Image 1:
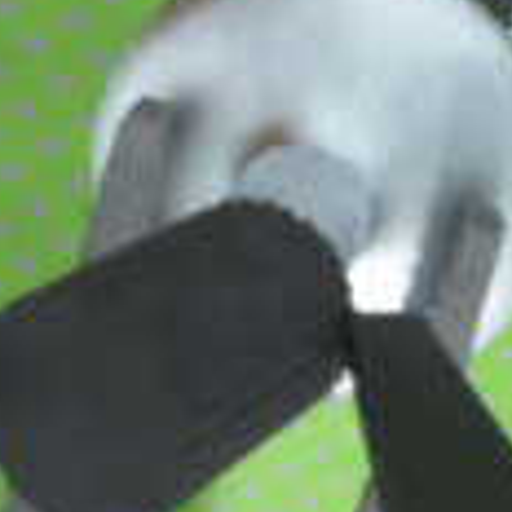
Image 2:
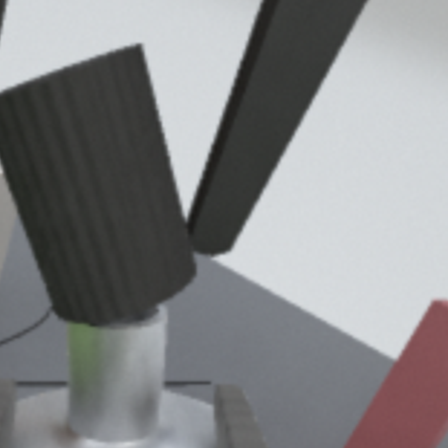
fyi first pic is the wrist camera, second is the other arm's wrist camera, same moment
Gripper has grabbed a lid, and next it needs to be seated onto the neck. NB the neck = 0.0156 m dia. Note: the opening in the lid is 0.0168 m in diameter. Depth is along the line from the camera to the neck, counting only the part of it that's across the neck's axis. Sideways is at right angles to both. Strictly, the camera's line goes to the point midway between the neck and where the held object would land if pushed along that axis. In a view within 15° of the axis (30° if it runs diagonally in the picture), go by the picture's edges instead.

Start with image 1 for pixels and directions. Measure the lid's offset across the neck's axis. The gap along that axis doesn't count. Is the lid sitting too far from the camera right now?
Yes
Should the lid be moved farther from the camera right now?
No
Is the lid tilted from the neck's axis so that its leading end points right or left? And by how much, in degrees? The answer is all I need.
Right, 17 deg
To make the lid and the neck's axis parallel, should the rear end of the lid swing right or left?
Right
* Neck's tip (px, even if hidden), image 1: (262, 276)
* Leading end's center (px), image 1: (260, 305)
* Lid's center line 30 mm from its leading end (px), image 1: (71, 420)
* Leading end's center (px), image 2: (124, 288)
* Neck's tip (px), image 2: (117, 308)
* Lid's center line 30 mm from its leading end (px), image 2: (58, 73)
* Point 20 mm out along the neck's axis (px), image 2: (120, 171)
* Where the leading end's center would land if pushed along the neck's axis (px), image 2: (123, 311)
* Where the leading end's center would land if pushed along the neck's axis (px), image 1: (268, 291)
